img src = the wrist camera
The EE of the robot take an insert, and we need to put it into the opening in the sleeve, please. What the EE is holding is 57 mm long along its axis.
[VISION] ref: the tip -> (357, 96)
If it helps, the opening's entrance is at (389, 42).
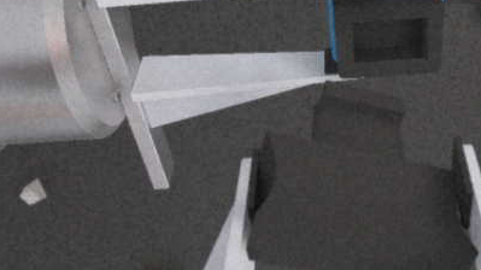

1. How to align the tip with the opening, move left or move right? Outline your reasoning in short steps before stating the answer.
Tip at (357, 96), opening at (389, 42)
Gap along the axis ≈ 25.1 mm
Pushed straight in, it lands at (352, 46)
Its miss has a component of 37.3 px left
Scale that way ≈ 3.23 px/mm
Offset = 37.3 / 3.23 = 11.5 mm
=> Right
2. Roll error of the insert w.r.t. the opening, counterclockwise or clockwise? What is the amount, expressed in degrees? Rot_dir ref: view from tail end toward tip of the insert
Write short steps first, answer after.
Across its tip, its midline runs from (339, 92) to (375, 101)
Matched to the opening, that would run from (338, 97) to (376, 96)
So it's rolled about 20° clockwise
=> 20° clockwise
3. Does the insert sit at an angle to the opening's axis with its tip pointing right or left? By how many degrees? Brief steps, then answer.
Tip at (357, 96)
50 mm back along its center line: (361, 232)
If it were straight, that would be at (370, 232)
The difference has a component of 9.3 px left
At about 4.39 px/mm, that's 9.3 / 4.39 = 2.1 mm
Its tail end leans asin(2.1 / 50) = 2° that way, so its tip points right
=> 2° right
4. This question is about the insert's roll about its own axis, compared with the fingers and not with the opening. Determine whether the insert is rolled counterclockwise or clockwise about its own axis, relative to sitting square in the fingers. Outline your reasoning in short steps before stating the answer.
Across its tip, its midline runs from (339, 92) to (375, 101)
Square in the fingers, that would run from (338, 97) to (376, 96)
So it's rolled about 20° clockwise
=> Clockwise
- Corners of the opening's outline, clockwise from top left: (352, 24), (426, 19), (424, 59), (354, 64)
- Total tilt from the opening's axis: 2°
